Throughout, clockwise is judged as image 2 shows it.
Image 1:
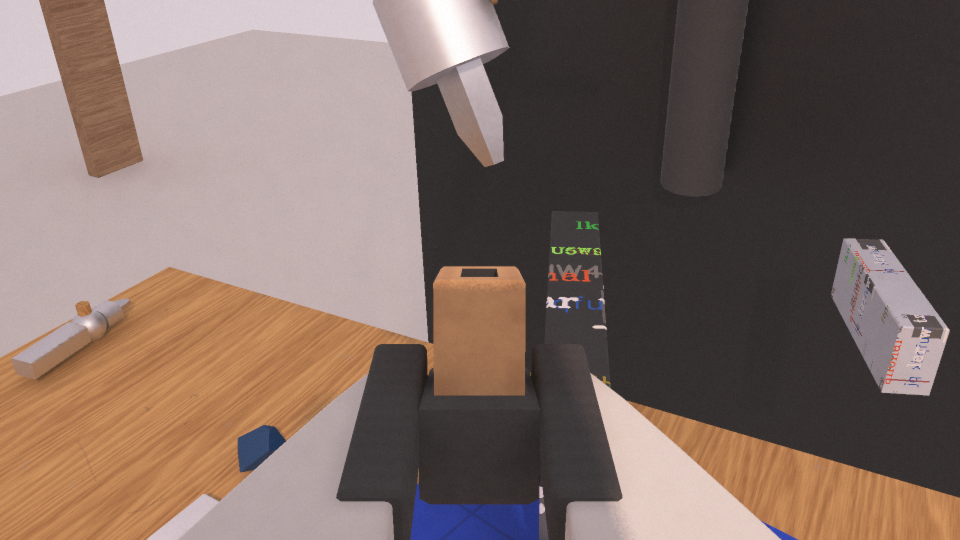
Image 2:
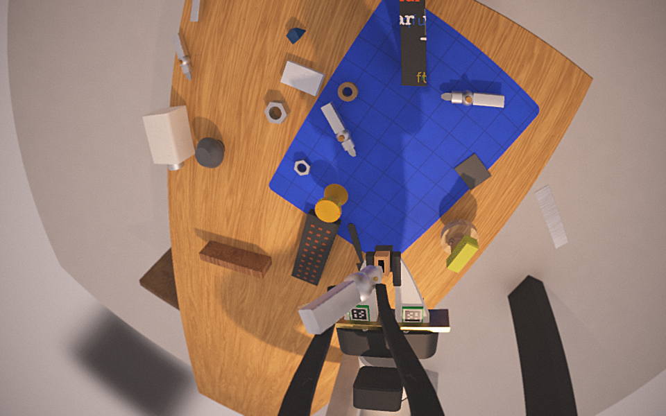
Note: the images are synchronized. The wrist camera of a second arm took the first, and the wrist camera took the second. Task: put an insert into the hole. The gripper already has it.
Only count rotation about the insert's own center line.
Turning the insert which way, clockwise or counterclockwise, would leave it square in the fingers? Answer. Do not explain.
clockwise

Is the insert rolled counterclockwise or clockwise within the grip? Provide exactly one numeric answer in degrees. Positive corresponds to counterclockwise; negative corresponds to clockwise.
21
